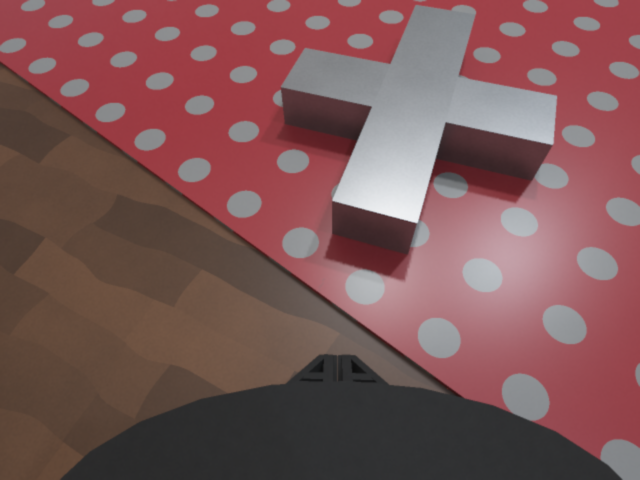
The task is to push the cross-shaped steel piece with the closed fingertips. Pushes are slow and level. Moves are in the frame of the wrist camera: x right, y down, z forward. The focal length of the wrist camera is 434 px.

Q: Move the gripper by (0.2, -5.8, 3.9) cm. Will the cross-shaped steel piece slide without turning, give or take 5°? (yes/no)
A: no

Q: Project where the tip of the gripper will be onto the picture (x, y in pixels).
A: (338, 164)

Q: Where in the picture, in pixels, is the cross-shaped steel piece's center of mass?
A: (412, 110)
